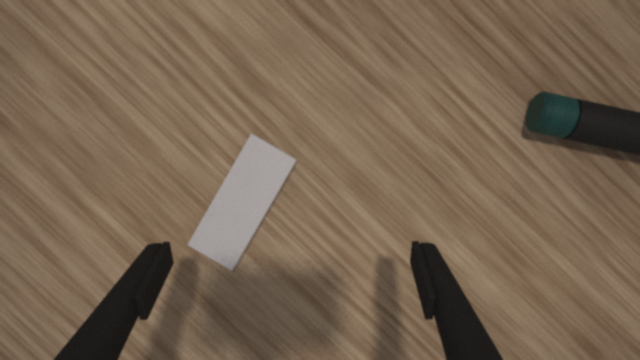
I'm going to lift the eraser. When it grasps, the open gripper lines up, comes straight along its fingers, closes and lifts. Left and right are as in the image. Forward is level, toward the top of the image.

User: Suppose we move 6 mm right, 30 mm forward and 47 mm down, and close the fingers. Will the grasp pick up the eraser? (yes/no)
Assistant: no

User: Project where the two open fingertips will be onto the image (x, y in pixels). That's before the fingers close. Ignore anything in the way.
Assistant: (226, 153) and (403, 152)

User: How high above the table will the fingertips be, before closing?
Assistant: 6 mm

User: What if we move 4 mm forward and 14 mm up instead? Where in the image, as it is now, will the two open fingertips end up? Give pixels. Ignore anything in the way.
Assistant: (154, 247) and (420, 246)
